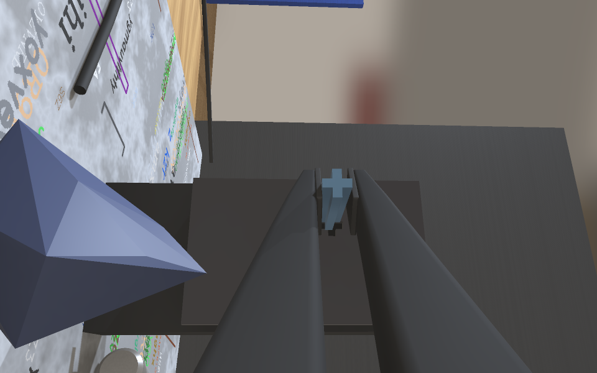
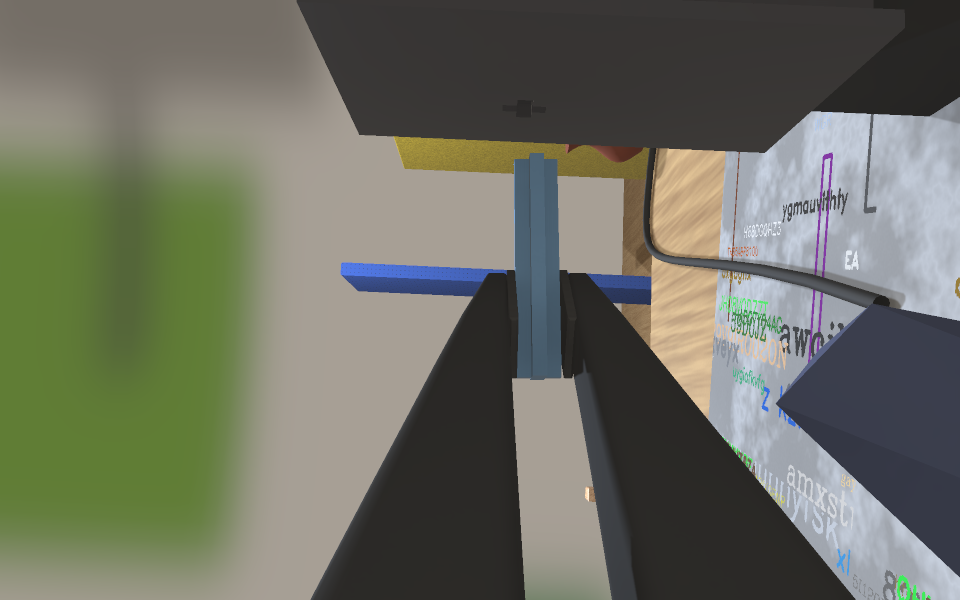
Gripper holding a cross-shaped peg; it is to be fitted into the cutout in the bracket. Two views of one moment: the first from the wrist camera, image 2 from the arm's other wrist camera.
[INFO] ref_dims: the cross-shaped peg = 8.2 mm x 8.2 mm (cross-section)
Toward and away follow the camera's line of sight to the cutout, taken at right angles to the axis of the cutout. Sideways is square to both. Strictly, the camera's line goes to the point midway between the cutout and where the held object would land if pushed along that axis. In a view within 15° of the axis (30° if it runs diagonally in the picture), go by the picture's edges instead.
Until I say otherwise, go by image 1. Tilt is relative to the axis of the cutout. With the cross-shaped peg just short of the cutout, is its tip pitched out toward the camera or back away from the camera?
Back away from the camera

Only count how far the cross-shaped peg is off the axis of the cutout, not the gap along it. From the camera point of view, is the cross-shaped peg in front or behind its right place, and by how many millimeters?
In front, 2 mm

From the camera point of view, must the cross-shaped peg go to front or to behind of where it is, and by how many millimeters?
To behind, 2 mm

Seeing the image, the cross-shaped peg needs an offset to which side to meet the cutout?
The right

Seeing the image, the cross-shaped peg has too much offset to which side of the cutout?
The left
